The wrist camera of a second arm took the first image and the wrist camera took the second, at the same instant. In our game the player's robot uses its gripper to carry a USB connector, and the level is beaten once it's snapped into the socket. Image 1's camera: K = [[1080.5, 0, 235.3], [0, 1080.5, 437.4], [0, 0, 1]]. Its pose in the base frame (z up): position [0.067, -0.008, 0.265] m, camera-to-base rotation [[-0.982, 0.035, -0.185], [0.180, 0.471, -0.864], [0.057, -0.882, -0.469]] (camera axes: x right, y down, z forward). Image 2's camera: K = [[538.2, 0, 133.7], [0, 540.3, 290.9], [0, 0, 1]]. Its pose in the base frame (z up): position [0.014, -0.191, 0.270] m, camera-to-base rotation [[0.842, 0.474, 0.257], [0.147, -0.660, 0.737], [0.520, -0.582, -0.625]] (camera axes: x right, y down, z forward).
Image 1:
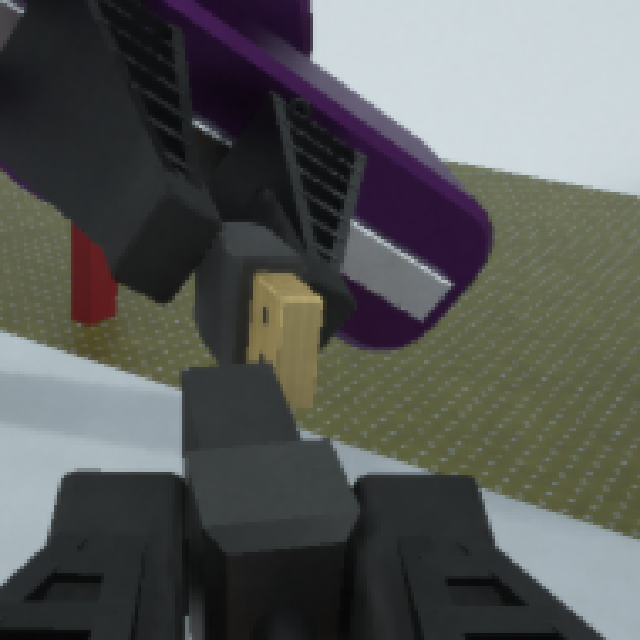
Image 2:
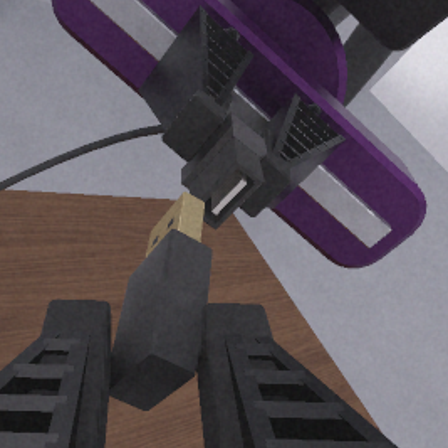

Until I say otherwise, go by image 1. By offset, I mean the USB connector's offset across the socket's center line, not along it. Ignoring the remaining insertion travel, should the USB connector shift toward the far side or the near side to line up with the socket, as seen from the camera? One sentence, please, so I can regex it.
It should shift toward the near side.
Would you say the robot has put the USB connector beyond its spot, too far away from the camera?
Yes
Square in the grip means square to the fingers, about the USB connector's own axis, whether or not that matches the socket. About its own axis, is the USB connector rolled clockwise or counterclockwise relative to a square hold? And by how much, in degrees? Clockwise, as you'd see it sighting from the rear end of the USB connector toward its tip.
Clockwise, 28°
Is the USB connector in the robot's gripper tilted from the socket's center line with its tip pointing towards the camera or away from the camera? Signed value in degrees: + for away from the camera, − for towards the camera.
-10
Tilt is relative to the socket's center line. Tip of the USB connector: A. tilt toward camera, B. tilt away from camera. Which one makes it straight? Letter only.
B
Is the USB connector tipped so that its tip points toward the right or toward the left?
Its tip points toward the right.
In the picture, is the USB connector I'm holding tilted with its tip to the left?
No
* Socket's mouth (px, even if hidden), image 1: [225, 436]
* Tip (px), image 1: [298, 355]
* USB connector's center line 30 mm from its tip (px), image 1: [233, 284]
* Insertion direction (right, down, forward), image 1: [0.17, 0.56, -0.81]
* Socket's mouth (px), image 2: [225, 197]
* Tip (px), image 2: [177, 217]
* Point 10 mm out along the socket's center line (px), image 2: [228, 220]
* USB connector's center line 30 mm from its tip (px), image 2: [154, 349]
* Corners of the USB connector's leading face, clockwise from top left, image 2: [184, 189], [205, 202], [170, 241], [150, 231]
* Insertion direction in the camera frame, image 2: [0.09, -0.59, 0.80]
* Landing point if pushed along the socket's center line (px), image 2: [179, 177]
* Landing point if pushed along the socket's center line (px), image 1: [339, 450]
